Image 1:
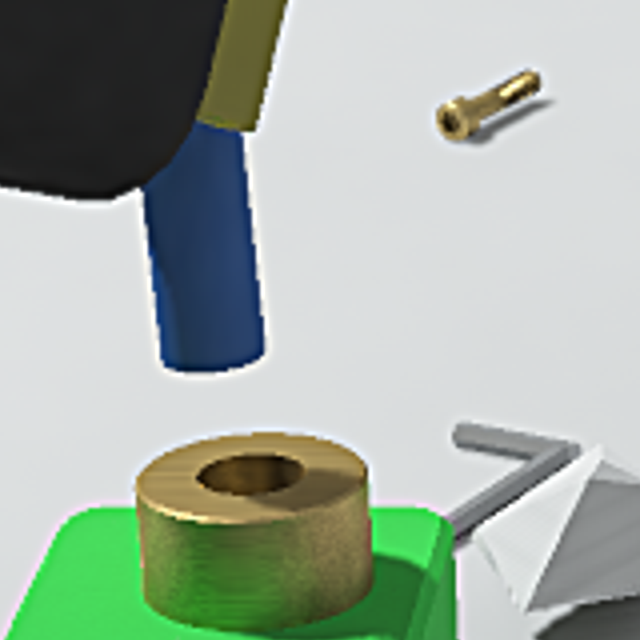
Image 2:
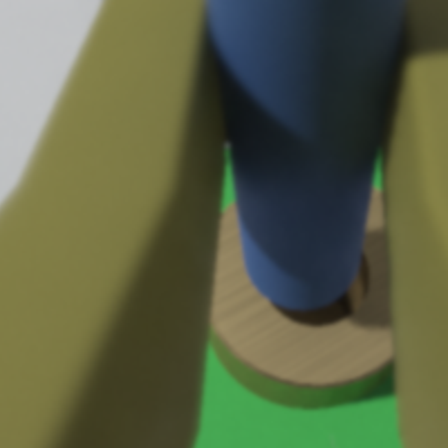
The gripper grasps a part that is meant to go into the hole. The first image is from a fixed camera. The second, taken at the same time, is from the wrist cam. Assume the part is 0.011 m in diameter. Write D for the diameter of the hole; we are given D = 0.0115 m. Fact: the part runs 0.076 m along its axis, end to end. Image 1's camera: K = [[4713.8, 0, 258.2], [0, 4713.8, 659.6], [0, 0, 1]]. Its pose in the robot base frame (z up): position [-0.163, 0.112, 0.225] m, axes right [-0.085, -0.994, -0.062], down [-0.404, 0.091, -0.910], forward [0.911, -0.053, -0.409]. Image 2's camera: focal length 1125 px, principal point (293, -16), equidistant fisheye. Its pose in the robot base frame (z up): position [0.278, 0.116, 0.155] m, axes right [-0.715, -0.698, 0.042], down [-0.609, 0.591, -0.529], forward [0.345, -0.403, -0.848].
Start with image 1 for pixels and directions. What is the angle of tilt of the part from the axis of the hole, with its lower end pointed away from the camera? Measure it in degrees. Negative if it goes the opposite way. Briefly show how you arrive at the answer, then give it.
If it were straight, the part would be seen about 70° from end-on
It's seen about 71° from end-on
Its rear end leans 71 - 70 = 1° away from the camera, so its lower end points towards the camera
So: -1
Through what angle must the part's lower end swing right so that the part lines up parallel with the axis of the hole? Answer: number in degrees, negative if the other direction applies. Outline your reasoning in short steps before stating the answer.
Lower end at (213, 355)
20 mm back along its center line: (192, 171)
If it were straight, that would be at (201, 172)
The difference has a component of 8.2 px left
At about 9.77 px/mm, that's 8.2 / 9.77 = 0.8 mm
Its rear end leans asin(0.8 / 20) = 2° that way, so its lower end points right
So: -2
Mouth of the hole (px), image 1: (251, 474)
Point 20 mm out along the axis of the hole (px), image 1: (239, 295)
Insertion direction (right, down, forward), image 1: [0.06, 0.91, 0.41]
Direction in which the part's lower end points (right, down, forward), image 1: [0.10, 0.91, 0.39]
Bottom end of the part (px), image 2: (302, 253)
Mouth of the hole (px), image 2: (316, 274)
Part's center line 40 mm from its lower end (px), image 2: (304, 58)
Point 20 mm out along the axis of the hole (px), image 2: (329, 209)
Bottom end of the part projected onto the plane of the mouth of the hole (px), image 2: (295, 293)
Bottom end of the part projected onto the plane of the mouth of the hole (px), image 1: (222, 476)
